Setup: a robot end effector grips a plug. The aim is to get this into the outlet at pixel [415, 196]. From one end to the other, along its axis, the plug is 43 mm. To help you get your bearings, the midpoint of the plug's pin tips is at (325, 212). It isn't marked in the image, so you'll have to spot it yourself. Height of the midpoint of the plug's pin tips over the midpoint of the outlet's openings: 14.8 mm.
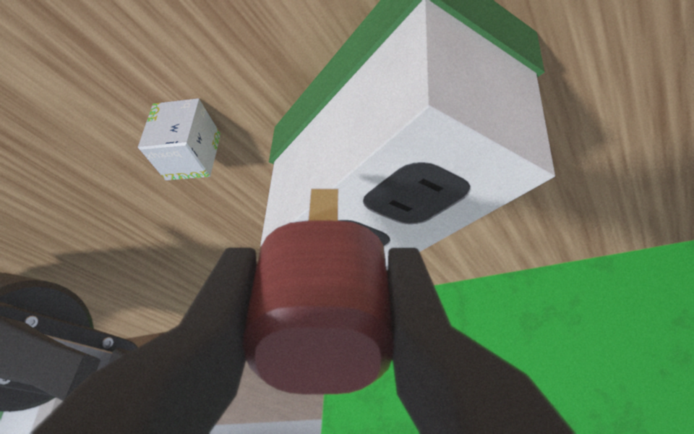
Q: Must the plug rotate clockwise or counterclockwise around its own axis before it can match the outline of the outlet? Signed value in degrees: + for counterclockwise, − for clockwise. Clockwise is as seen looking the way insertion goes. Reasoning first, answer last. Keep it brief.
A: Across its leading end, its midline runs from (312, 212) to (338, 212)
Matched to the outlet, that would run from (314, 206) to (336, 218)
So it's rolled about 34° counterclockwise
Answer: -34
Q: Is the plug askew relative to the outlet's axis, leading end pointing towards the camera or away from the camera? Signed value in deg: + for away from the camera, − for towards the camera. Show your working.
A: If it were straight, the plug would be seen about 58° from end-on
It's seen about 37° from end-on
Its tail end leans 58 - 37 = 21° towards the camera, so its leading end points away from the camera
Answer: 21
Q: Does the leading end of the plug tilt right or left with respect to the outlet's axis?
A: left
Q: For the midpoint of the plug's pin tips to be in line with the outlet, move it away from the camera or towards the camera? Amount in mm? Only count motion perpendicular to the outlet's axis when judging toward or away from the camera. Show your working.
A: Leading end at (325, 212), outlet at (415, 196)
Gap along the axis ≈ 14.8 mm
Pushed straight in, it lands at (330, 162)
Its miss has a component of 30.5 px towards the camera
Scale that way ≈ 2.26 px/mm
Offset = 30.5 / 2.26 = 13.5 mm
Answer: 13.5 mm away
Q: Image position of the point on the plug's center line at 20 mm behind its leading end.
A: (322, 270)
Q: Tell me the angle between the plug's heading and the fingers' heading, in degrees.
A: 14
